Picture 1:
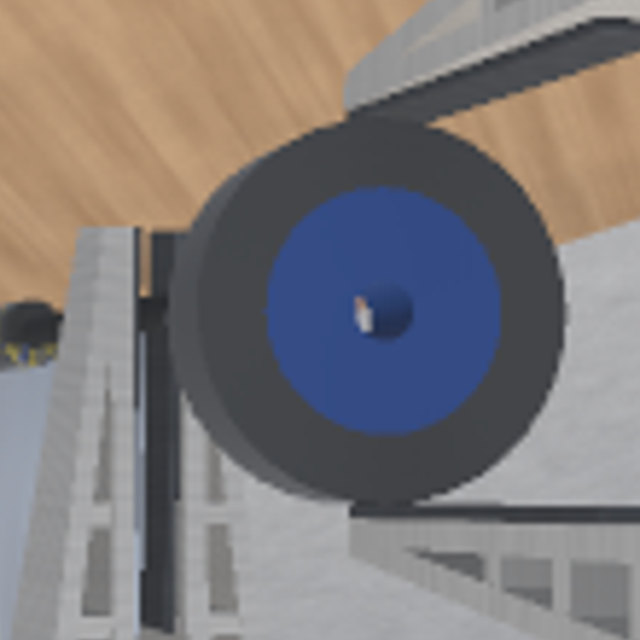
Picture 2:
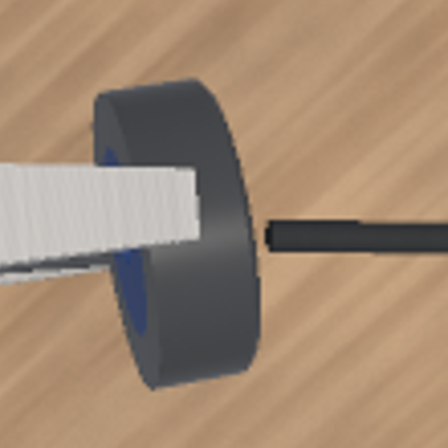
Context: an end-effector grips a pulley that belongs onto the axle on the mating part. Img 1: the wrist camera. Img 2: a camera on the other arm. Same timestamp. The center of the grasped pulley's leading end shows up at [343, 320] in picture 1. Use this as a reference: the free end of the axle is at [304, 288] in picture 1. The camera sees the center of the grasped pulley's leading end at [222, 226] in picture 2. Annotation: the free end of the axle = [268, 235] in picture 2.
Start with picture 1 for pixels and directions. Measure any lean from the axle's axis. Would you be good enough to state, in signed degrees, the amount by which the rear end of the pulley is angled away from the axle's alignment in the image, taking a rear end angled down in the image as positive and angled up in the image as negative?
-2°
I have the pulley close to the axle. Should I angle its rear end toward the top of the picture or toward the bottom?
Bottom
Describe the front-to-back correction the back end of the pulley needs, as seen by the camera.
Leaning away from the camera
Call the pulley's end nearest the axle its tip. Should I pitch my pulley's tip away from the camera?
No.
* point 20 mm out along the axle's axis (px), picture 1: [422, 268]
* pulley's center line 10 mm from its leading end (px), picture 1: [382, 311]
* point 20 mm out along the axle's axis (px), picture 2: [85, 232]
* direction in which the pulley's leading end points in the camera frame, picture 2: [0.96, -0.18, 0.22]
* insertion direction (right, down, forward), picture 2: [0.97, 0.00, 0.23]
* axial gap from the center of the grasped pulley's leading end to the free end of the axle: 5.8 mm
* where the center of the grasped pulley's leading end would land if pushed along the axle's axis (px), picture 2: [275, 227]
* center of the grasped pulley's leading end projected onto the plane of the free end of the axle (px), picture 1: [311, 324]
